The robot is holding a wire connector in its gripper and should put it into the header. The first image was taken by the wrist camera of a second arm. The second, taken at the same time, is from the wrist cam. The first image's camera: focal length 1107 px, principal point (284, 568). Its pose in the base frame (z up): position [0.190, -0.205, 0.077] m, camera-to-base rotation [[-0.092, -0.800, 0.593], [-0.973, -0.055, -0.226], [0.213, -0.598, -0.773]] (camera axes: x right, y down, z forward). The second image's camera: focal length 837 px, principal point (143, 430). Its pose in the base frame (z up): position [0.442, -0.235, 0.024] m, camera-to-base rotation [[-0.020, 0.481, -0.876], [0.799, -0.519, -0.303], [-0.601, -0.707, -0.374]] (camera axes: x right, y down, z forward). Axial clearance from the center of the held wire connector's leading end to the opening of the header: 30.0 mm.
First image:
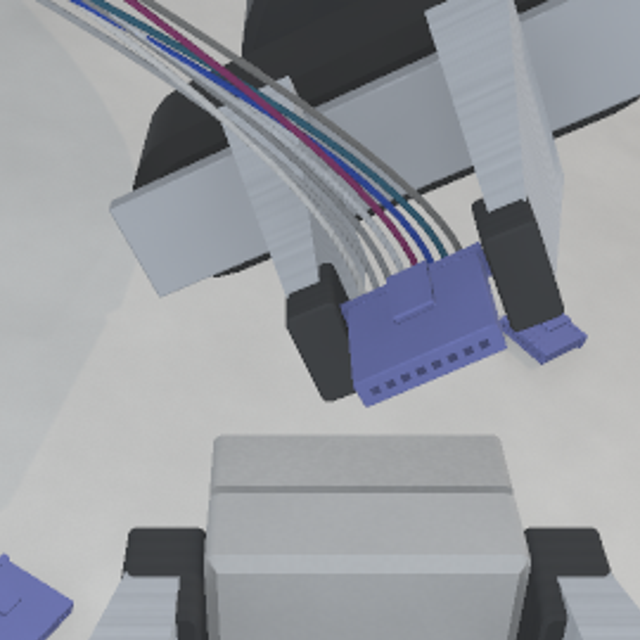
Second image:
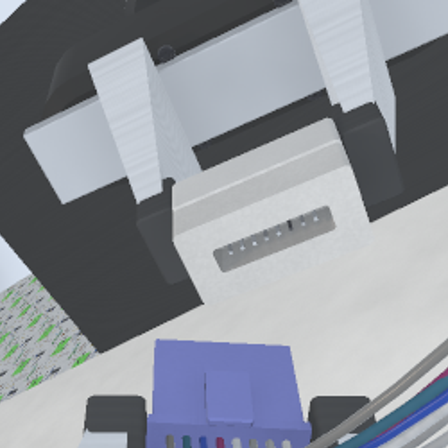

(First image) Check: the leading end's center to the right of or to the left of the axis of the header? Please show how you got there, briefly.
Leading end at (429, 367), header at (354, 492)
Gap along the axis ≈ 30.0 mm
Pushed straight in, it lands at (452, 491)
Its miss has a component of 96.7 px right
Scale that way ≈ 7.82 px/mm
Offset = 96.7 / 7.82 = 12.4 mm
=> right
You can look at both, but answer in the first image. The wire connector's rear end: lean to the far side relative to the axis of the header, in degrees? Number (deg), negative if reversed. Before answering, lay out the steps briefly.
Leading end at (429, 367)
20 mm back along its center line: (416, 297)
If it were straight, that would be at (417, 302)
The difference has a component of 5.2 px to the near side
At about 5.55 px/mm, that's 5.2 / 5.55 = 0.9 mm
Its rear end leans asin(0.9 / 20) = 3° that way, so its leading end points to the far side
=> -3
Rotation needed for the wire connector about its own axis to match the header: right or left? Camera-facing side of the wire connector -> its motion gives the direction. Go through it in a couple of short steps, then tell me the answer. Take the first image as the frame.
Across its leading end, its midline runs from (359, 397) to (502, 336)
Matched to the header, that would run from (352, 368) to (506, 367)
So it's rolled about 28° left
=> right
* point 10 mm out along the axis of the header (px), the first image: (351, 446)
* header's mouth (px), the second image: (273, 240)
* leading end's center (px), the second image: (221, 353)
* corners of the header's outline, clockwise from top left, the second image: (211, 251), (328, 204), (336, 228), (222, 273)
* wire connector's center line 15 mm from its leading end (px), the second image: (225, 406)
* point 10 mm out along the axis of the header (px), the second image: (278, 266)
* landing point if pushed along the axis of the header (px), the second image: (213, 263)
